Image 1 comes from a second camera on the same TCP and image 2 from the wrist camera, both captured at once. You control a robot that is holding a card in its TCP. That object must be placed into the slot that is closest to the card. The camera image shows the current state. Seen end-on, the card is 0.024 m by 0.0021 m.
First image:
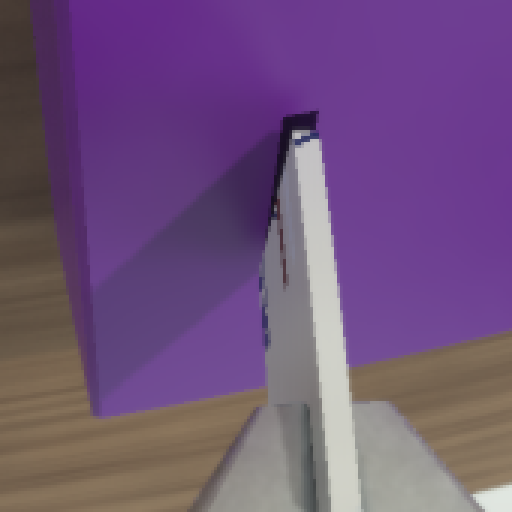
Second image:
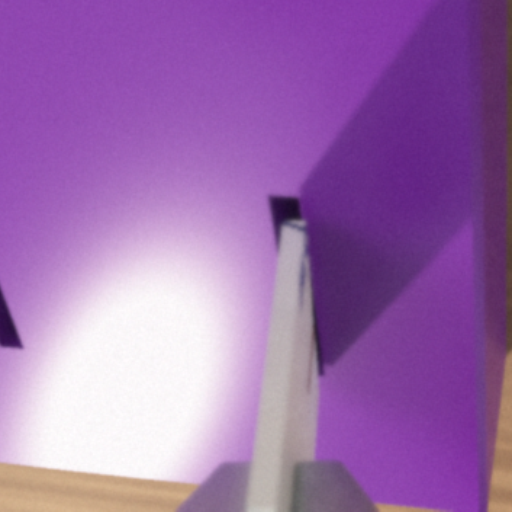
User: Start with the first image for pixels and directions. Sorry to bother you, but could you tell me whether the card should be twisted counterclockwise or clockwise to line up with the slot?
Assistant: Counterclockwise
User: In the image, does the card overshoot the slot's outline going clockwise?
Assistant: Yes.
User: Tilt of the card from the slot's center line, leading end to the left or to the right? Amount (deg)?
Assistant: right, 10°
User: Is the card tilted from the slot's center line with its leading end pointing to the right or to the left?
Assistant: right
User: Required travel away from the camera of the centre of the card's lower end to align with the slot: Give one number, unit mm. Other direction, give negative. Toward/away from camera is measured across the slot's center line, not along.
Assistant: 1
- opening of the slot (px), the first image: [288, 195]
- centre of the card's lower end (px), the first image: [286, 207]
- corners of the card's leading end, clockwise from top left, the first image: [292, 129], [318, 128], [280, 272], [258, 273]
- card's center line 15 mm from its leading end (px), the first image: [301, 363]
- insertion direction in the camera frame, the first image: [-0.17, -0.75, 0.64]
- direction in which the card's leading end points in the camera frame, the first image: [0.00, -0.77, 0.64]
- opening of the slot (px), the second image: [298, 291]
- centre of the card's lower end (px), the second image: [302, 311]
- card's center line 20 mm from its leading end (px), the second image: [286, 476]
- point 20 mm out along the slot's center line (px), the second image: [243, 450]
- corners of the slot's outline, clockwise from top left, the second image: [267, 195], [298, 197], [325, 376], [297, 373]
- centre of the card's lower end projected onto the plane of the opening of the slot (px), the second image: [306, 299]
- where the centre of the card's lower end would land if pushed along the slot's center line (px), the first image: [281, 190]
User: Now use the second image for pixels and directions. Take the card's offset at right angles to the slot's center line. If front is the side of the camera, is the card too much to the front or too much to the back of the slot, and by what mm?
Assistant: Too much to the back, 1 mm.
